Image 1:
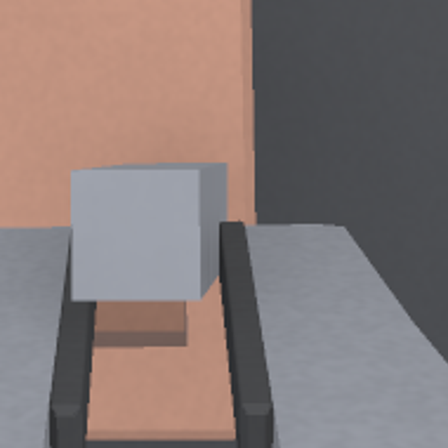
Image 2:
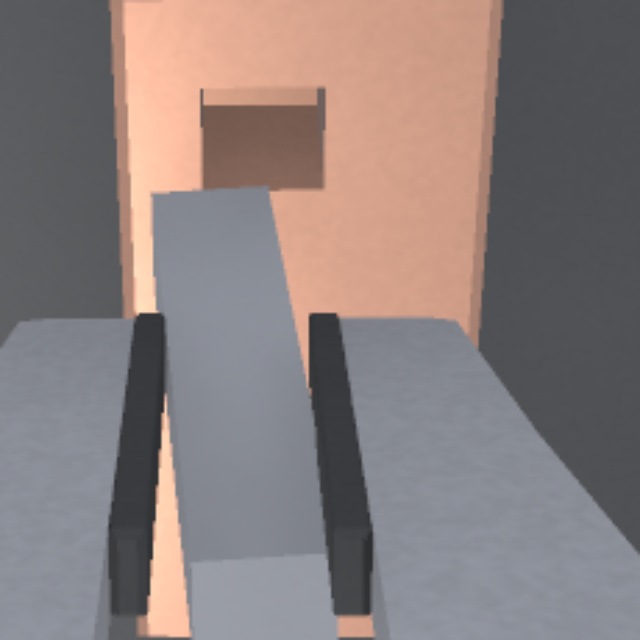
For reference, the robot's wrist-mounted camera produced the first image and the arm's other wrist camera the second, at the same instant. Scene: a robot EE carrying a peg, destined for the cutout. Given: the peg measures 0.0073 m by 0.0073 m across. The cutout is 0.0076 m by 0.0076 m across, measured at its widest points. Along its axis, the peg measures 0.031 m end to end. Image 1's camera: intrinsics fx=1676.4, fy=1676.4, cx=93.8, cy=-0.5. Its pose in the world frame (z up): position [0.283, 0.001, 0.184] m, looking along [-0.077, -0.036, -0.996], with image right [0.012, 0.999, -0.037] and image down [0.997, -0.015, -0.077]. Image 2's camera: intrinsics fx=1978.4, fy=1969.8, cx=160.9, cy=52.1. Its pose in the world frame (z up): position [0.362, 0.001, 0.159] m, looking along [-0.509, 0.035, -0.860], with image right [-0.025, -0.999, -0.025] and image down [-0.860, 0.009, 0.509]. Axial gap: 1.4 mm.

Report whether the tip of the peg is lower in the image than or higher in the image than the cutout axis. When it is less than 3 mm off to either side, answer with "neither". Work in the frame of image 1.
Higher
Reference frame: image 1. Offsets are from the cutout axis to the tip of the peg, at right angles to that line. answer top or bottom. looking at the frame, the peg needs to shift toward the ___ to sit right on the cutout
bottom
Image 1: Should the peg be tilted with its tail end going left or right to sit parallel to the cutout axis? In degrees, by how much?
Right, 5°
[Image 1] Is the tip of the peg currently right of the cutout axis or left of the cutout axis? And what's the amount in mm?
Right, 3.3 mm
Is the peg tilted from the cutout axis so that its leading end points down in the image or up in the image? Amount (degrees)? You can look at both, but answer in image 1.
0°
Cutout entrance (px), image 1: (135, 296)
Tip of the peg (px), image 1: (179, 212)
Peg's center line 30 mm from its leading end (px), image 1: (137, 233)
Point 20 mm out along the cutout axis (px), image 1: (132, 327)
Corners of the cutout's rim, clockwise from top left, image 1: (84, 245), (185, 244), (187, 346), (86, 347)
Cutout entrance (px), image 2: (262, 139)
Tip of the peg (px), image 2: (210, 236)
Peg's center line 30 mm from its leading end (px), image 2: (262, 590)
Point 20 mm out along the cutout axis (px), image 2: (269, 344)
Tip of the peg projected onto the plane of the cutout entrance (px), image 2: (210, 223)
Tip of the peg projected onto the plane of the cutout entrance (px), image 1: (178, 211)
